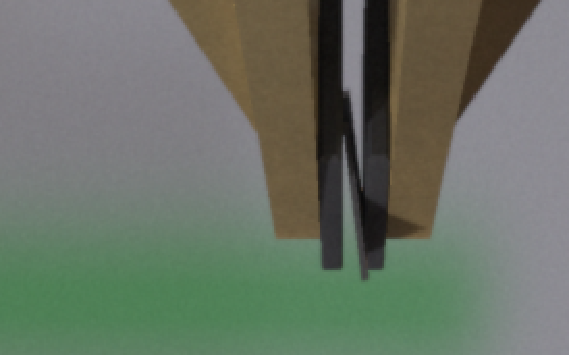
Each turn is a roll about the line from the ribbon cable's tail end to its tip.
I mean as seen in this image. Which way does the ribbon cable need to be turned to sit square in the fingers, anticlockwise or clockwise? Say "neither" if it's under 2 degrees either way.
Clockwise
